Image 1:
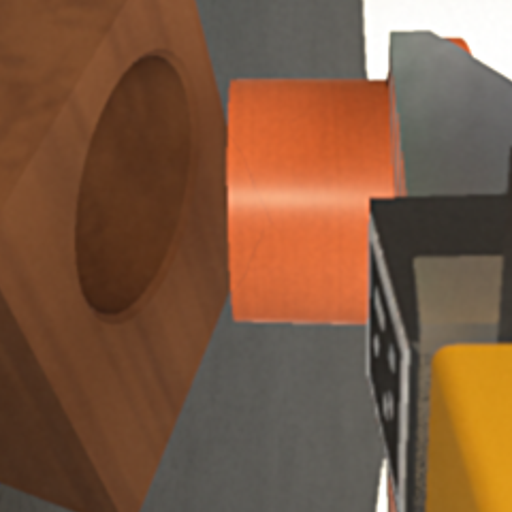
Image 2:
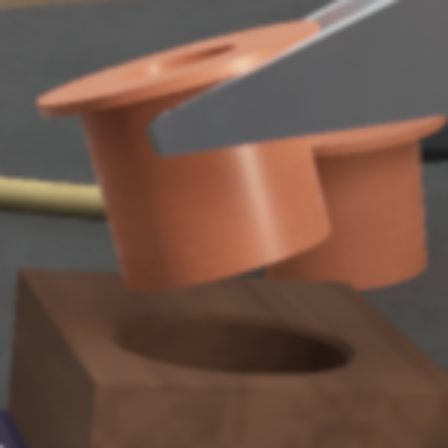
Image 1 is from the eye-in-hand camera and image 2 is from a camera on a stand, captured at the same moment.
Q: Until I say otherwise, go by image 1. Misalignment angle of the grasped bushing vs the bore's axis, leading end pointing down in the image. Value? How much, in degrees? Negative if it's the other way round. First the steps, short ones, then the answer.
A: Leading end at x=233, y=197
10 mm back along its center line: x=307, y=198
If it were straight, that would be at x=303, y=212
The difference has a component of 15.2 px up in the image
At about 7.51 px/mm, that's 15.2 / 7.51 = 2.0 mm
Its back end leans asin(2.0 / 10) = 12° that way, so its leading end points down in the image
So: 12

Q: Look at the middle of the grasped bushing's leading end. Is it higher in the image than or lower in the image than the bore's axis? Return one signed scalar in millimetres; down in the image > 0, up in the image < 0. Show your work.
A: Leading end at x=233, y=197, bore at x=144, y=185
Gap along the axis ≈ 13.0 mm
Pushed straight in, it lands at x=149, y=179
Its miss has a component of 6.9 px up in the image
Scale that way ≈ 7.11 px/mm
Offset = 6.9 / 7.11 = 1.0 mm
So: -1.0

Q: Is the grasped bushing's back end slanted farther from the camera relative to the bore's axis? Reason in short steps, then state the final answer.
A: If it were straight, the grasped bushing would be seen about 71° from end-on
It's seen about 87° from end-on
Its back end leans 87 - 71 = 16° farther from the camera, so its leading end points closer to the camera
So: Yes

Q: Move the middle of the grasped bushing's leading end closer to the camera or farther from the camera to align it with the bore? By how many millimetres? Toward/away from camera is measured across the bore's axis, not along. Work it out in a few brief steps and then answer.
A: Image 1: leading end at x=233, y=197, bore at x=144, y=185
Image 2: leading end at x=227, y=258, bore at x=230, y=342
Let g be the gap along the axis, d the offset away from image 1's camera, and s the offset downward in image 1
s ≈ -1.0 mm
In image 1 it looks 12.4 mm out along the axis: 0.91 g + 0.41 d = 12.4
In image 2 it looks -1.7 mm across the axis (right is positive): -0.74 d + 0.67 s = -1.7
Solving: g = 13.0 mm, d = 1.4 mm
So: 1.4 mm closer
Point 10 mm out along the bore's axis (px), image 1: x=208, y=199
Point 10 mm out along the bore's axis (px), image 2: x=236, y=279
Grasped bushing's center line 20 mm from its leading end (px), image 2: x=194, y=131
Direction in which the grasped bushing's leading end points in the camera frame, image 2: [0.27, 0.92, 0.28]
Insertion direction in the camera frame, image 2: [-0.08, 0.93, 0.36]
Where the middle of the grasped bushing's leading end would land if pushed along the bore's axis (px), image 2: x=219, y=341

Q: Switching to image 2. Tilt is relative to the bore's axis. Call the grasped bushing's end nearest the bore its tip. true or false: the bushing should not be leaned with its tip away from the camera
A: false
